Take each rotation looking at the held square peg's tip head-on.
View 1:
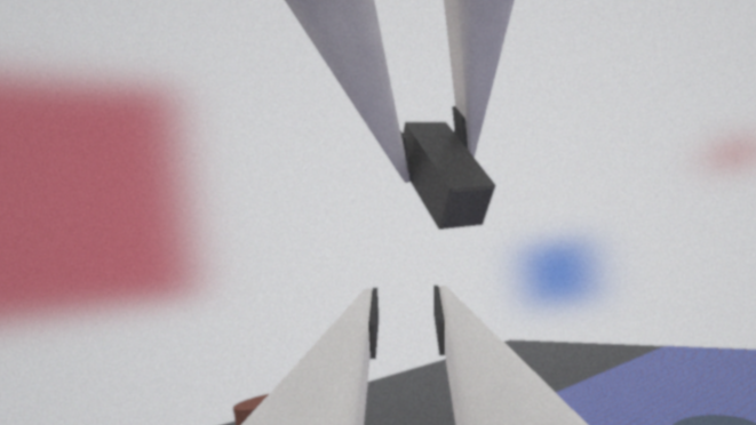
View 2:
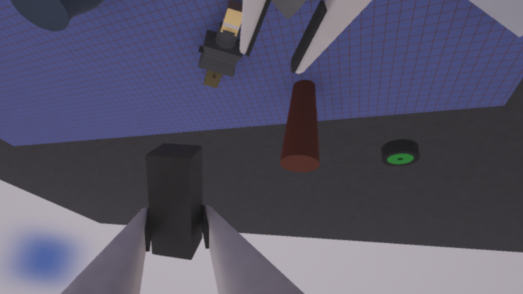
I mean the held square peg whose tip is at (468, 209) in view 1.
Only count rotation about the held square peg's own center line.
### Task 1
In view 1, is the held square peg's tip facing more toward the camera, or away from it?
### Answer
Toward
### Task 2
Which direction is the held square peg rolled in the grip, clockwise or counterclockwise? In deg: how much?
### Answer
20° clockwise
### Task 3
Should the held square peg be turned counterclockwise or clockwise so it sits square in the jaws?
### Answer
Counterclockwise
